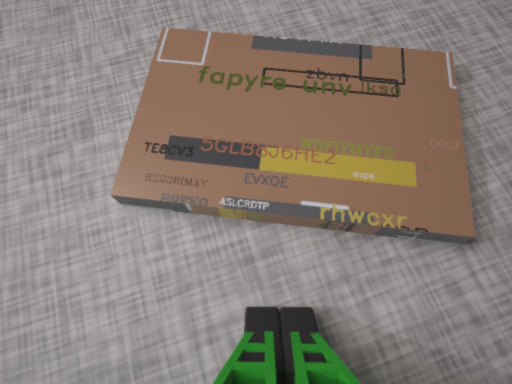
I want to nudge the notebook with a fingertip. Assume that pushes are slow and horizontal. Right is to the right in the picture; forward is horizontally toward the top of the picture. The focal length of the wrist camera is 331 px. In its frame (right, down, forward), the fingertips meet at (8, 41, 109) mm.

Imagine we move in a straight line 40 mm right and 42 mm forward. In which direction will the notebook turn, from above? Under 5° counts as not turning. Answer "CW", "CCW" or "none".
CCW

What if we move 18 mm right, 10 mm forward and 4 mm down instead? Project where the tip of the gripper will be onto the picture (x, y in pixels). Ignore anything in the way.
(329, 286)

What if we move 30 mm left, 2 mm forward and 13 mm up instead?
(179, 306)
